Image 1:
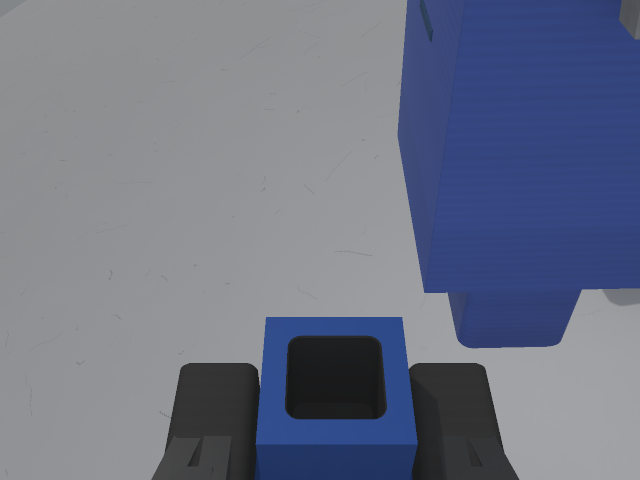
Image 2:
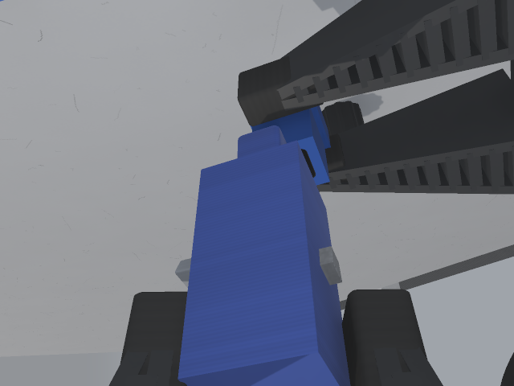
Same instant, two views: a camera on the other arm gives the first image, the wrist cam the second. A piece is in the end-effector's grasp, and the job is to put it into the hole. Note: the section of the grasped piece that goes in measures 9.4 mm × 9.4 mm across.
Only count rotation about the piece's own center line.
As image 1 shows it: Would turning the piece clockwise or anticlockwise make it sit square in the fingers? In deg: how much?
21 degrees clockwise
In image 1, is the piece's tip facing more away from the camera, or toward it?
Away
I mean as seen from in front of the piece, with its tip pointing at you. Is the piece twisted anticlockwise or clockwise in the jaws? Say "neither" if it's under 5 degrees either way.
Clockwise
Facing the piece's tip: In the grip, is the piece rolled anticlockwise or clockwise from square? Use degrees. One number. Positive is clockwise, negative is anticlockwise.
21
